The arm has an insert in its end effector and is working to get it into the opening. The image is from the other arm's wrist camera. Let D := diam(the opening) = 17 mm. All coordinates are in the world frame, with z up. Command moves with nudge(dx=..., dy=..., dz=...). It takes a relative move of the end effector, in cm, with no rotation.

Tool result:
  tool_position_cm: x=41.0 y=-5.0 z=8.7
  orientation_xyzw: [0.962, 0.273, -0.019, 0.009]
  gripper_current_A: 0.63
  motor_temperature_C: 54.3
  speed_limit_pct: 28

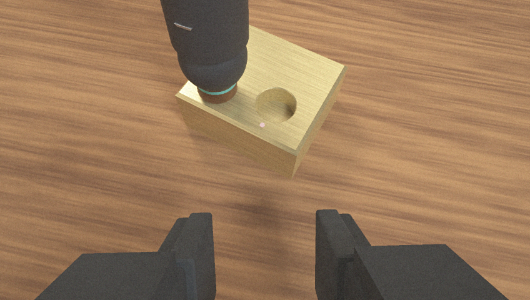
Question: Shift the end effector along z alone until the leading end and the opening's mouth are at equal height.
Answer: nudge(dx=0.0, dy=0.0, dz=-0.1)
